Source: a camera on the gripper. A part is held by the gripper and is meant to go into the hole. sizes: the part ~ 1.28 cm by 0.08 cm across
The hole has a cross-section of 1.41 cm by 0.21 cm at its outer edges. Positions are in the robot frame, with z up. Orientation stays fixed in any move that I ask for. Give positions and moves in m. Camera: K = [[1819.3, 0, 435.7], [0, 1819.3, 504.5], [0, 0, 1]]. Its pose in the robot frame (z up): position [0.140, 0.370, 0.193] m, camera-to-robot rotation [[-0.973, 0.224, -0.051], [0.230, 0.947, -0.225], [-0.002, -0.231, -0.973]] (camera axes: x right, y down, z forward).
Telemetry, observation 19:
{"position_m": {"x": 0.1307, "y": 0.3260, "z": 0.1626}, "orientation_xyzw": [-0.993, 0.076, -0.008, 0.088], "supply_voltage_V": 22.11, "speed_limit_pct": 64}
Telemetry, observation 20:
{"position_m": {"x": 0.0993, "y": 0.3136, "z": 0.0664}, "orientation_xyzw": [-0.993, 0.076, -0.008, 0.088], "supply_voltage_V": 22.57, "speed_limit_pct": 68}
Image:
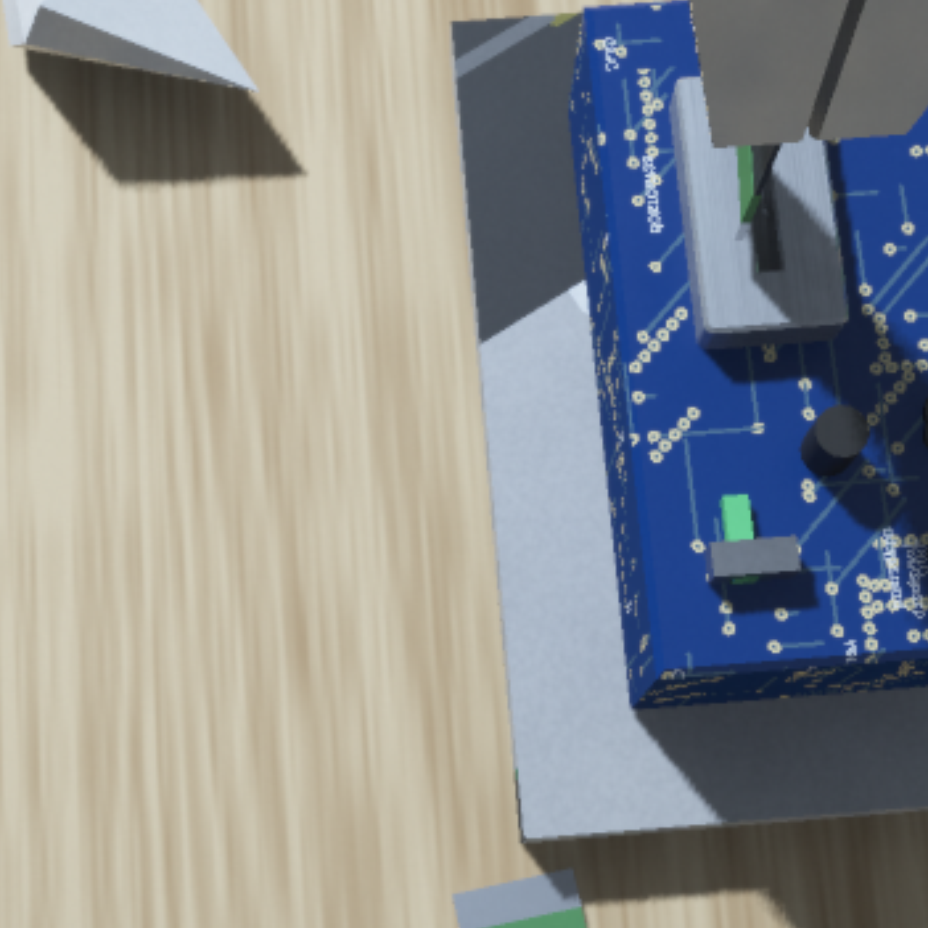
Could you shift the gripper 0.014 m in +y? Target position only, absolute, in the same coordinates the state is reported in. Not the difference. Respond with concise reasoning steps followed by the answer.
Now at {"x": 0.0993, "y": 0.3136, "z": 0.0664}
Move by {"x": 0.0000, "y": 0.0140, "z": 0.0000}
x: 0.0993 + 0.0000 = 0.0993
y: 0.3136 + 0.0140 = 0.3276
z: 0.0664 + 0.0000 = 0.0664
Answer: {"x": 0.0993, "y": 0.3276, "z": 0.0664}

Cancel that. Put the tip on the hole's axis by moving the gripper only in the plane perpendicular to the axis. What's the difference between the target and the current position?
{"x": -0.0027, "y": 0.0015, "z": 0.0000}
